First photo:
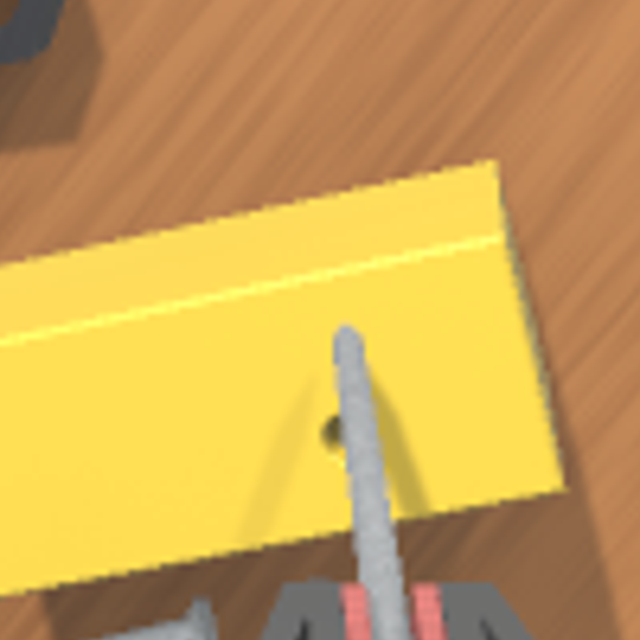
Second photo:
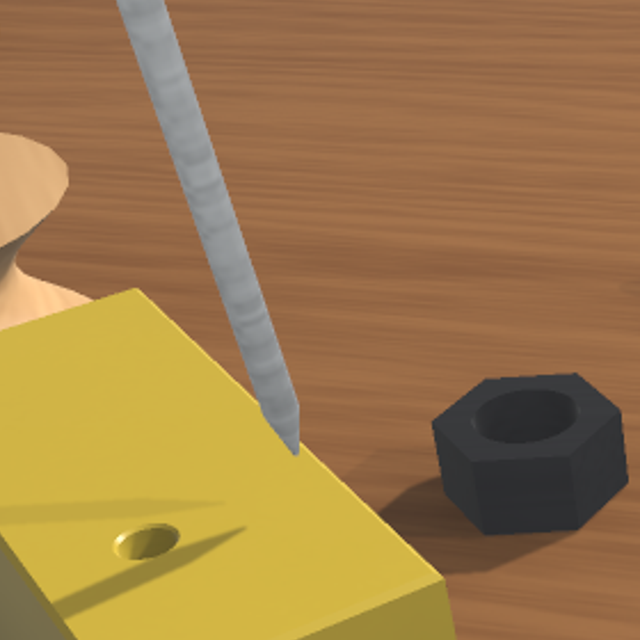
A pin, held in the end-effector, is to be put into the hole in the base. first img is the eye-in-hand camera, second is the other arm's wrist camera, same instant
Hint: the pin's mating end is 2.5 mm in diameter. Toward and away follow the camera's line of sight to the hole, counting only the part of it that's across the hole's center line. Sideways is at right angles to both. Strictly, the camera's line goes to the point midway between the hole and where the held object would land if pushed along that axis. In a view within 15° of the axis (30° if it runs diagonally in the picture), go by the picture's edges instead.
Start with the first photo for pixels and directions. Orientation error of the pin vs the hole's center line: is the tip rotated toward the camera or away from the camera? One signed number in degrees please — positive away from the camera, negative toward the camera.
-4
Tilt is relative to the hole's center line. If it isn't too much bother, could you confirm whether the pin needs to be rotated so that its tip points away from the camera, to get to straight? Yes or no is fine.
Yes
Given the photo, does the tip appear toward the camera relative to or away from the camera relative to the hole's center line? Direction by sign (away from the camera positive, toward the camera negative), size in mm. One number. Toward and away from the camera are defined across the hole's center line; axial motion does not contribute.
-11.4
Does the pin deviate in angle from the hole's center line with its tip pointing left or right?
Left
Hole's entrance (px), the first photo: (346, 438)
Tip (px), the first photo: (344, 323)
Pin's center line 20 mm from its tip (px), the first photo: (361, 439)
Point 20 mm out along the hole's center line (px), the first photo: (329, 545)
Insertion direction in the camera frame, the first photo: [0.10, -0.10, 0.99]
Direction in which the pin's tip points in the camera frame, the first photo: [-0.02, -0.18, 0.98]
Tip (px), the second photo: (296, 454)
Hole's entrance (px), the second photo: (146, 541)
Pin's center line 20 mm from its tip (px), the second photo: (209, 203)
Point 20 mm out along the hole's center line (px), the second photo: (62, 277)
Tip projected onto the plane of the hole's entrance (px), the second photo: (308, 502)
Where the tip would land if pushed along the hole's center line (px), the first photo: (347, 308)
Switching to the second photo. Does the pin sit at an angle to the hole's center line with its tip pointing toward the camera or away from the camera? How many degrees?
Away, 7 deg
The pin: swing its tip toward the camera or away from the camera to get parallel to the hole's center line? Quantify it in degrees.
Toward, 7 deg
